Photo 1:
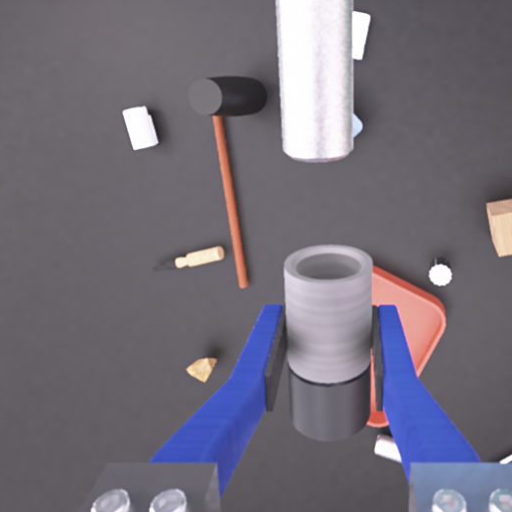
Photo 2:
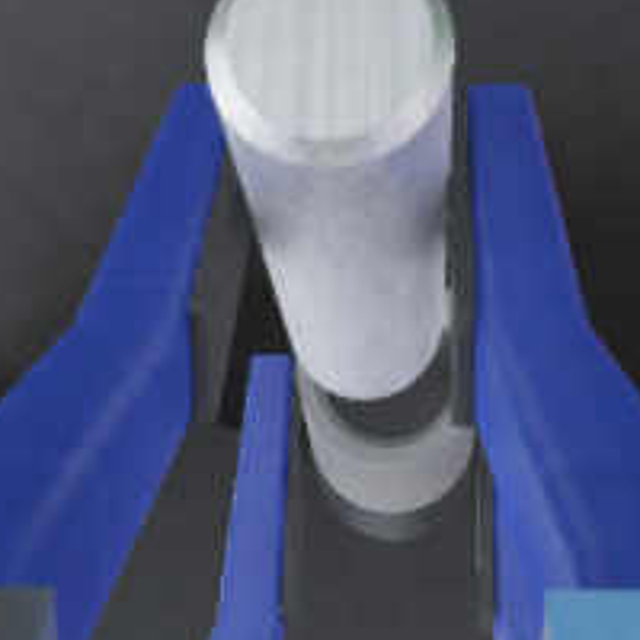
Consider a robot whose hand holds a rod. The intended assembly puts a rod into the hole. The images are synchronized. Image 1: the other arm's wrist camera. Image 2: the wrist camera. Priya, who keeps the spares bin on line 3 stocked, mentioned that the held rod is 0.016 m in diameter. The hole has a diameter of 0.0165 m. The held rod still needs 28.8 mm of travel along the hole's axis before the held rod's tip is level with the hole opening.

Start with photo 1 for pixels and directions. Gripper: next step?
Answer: Tilt the rod's back end 4° away from the camera, pivoting on its leading end. Shift the rod 2 mm right and 3 mm away from the camera. Then guide it straight in.
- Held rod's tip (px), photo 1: (318, 153)
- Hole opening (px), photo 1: (328, 262)
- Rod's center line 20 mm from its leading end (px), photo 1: (316, 64)
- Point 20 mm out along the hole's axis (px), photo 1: (327, 186)
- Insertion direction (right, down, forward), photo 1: [0.00, 0.97, 0.25]
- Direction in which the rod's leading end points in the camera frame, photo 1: [0.00, 0.95, 0.32]
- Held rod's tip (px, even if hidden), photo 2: (366, 318)
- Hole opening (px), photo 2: (389, 362)
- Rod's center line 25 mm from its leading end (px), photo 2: (357, 253)
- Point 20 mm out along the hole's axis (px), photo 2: (385, 309)
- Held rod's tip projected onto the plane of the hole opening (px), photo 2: (373, 394)
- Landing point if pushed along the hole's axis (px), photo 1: (320, 268)
